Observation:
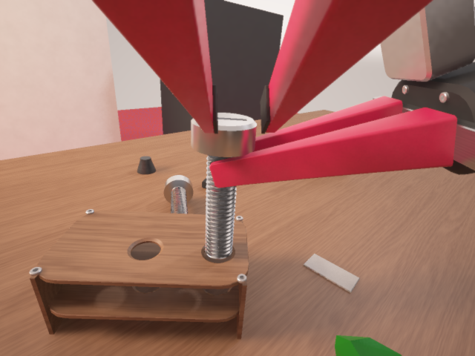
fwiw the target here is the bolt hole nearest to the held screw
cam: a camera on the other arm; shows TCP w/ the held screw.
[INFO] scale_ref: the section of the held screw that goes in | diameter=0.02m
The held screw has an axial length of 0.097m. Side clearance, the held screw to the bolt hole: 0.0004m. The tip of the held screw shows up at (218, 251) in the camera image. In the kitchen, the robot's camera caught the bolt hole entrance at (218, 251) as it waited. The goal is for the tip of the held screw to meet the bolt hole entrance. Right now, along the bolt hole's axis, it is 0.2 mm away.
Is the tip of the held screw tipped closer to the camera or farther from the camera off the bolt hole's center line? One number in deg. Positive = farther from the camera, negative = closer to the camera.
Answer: 0
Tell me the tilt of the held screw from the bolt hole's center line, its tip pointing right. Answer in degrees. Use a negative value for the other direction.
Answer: 0
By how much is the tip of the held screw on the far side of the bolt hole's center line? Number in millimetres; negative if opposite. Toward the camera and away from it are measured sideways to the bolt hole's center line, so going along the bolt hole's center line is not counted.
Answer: 0.2
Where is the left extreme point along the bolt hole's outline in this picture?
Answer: (204, 250)
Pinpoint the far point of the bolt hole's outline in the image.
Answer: (218, 242)
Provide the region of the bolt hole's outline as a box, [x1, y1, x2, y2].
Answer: [203, 242, 232, 261]
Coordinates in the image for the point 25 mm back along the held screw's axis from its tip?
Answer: (220, 222)
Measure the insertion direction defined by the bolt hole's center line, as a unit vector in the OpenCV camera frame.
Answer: [-0.06, 0.91, 0.42]
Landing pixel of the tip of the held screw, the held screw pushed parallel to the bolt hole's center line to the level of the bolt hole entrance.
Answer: (218, 251)
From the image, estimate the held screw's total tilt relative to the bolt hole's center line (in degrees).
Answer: 0
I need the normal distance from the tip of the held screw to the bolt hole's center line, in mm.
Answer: 0.4
